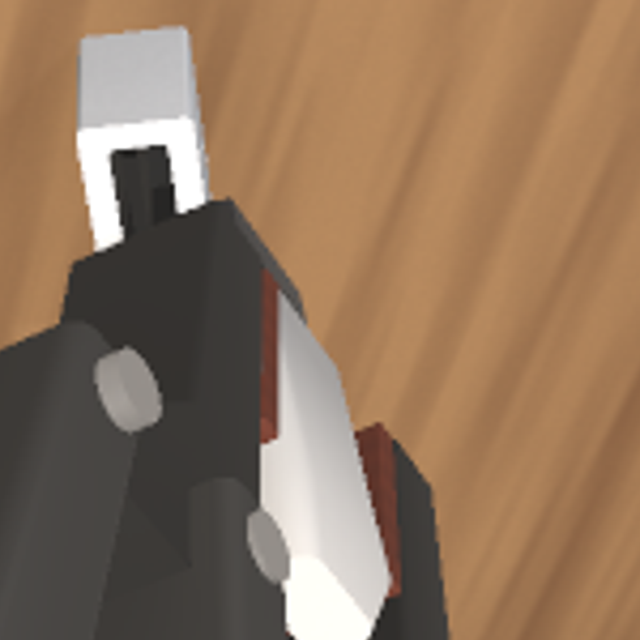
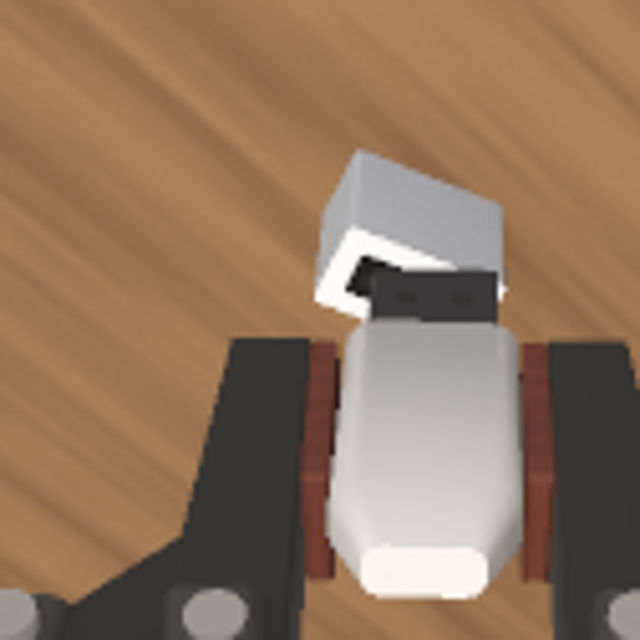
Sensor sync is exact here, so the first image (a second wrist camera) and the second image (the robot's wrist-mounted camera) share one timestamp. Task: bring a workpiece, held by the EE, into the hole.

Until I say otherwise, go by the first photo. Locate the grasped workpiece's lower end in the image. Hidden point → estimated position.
(242, 257)

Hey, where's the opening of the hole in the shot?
(147, 207)

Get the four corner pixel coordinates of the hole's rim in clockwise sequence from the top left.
(107, 150), (167, 143), (185, 261), (127, 267)

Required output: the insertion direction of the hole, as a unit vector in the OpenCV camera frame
[-0.07, -0.60, 0.80]

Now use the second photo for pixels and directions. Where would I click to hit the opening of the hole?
(409, 293)

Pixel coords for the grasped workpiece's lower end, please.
(435, 288)

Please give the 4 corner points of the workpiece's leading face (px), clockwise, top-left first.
(373, 266), (498, 269), (496, 309), (373, 307)

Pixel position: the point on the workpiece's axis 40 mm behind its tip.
(424, 550)

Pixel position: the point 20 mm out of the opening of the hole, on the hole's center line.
(404, 417)

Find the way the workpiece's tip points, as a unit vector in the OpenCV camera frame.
[0.01, -0.51, 0.86]

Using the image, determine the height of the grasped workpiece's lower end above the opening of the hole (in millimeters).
9.6 mm

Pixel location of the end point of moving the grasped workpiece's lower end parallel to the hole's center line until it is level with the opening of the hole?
(436, 232)

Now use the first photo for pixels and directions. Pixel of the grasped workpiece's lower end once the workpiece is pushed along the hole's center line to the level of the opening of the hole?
(237, 191)

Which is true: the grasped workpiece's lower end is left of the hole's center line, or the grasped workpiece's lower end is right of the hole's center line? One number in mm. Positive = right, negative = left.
7.9

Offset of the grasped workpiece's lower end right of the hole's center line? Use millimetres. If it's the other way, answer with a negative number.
7.9

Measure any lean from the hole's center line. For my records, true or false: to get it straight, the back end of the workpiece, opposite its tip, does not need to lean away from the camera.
False

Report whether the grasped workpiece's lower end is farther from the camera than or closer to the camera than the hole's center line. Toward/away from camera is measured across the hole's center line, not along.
Closer

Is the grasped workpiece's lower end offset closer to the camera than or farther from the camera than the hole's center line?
Closer

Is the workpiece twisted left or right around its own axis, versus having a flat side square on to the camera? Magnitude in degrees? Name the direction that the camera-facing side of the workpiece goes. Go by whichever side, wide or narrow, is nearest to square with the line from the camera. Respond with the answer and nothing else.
Left, 21°

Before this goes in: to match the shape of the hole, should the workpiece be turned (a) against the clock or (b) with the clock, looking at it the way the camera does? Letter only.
b

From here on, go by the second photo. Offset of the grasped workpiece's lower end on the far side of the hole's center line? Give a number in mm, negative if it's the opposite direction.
-7.6

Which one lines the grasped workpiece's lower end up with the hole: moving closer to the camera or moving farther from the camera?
Farther
